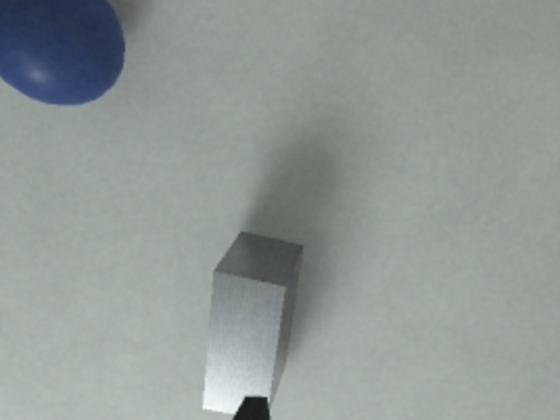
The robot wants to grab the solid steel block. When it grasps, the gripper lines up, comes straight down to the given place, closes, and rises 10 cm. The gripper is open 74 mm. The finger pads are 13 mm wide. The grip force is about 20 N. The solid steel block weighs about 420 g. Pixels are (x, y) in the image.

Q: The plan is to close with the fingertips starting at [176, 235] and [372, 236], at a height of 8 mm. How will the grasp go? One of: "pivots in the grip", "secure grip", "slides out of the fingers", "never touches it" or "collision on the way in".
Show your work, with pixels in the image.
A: Way in: clear.
The fingers overlap it by 28 mm from their tips.
They meet a corner or a slope.
That's too steep for friction to hold.
Answer: slides out of the fingers
